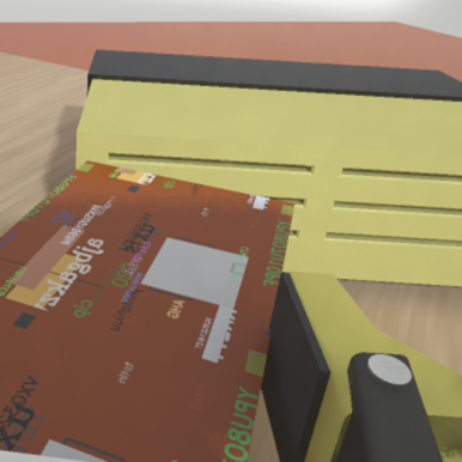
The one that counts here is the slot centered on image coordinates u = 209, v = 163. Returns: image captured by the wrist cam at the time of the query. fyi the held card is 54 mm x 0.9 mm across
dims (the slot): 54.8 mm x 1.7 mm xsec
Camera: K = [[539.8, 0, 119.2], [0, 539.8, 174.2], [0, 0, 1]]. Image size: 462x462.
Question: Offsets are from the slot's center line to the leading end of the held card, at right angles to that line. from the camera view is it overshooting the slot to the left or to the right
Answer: to the left
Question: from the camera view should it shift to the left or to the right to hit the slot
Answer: to the right
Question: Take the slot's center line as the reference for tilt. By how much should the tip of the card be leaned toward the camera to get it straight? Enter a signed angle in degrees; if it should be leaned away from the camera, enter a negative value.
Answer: 6°
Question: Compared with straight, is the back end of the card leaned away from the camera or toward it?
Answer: Toward the camera
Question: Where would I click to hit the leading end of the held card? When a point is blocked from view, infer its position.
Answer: [184, 182]
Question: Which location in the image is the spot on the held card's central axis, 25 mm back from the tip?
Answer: [155, 228]
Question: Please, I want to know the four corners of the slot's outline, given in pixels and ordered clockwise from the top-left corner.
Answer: [110, 154], [309, 167], [308, 173], [110, 160]
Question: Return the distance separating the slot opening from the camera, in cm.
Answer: 14.7 cm
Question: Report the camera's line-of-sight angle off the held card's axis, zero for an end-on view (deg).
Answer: 28
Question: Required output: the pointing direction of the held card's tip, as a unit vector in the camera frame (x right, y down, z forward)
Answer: [0.36, -0.38, 0.85]
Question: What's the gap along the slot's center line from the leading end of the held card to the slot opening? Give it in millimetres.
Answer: 10 mm
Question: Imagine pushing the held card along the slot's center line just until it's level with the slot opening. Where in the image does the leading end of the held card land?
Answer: [182, 165]
